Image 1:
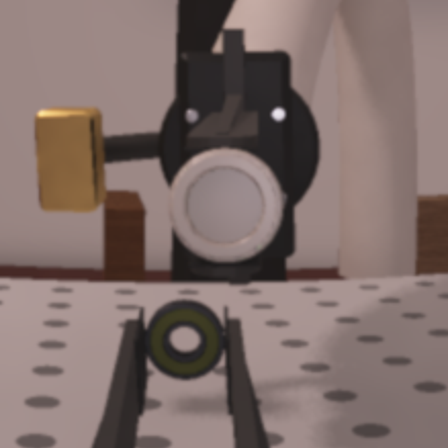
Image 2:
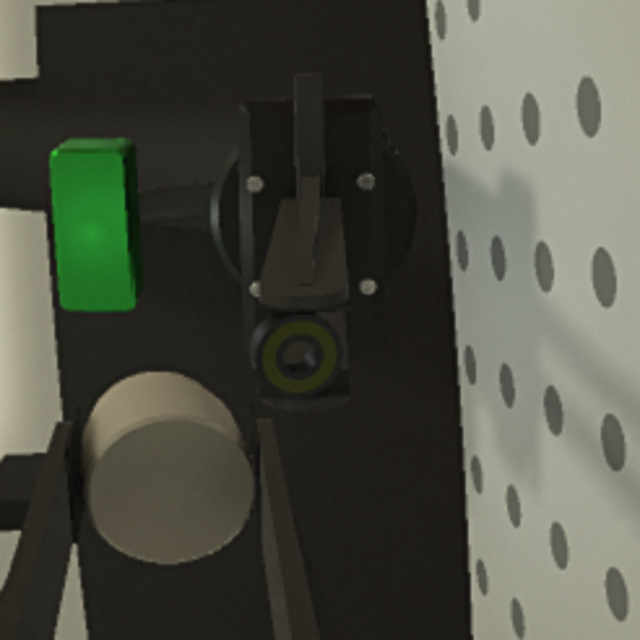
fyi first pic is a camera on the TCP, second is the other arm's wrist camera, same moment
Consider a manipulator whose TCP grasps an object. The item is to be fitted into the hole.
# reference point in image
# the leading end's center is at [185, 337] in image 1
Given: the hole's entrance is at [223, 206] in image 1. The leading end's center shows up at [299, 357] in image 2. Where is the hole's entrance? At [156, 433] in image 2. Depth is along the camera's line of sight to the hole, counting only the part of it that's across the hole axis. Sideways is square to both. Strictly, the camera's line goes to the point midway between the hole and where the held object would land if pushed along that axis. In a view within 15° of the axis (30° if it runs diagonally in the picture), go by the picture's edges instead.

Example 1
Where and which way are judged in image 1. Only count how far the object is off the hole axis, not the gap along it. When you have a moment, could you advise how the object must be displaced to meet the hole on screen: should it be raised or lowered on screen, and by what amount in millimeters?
Raised, 29.2 mm

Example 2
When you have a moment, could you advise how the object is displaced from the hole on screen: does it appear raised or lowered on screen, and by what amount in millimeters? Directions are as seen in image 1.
Lowered, 29.2 mm

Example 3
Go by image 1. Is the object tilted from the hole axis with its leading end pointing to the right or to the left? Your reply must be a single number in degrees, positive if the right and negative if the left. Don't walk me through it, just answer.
-4
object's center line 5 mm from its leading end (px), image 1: [184, 341]
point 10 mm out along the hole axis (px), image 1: [221, 207]
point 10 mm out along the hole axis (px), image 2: [150, 411]
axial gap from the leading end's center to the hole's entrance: 10.9 mm
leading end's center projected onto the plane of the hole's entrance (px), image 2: [313, 376]
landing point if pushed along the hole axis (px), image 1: [189, 328]
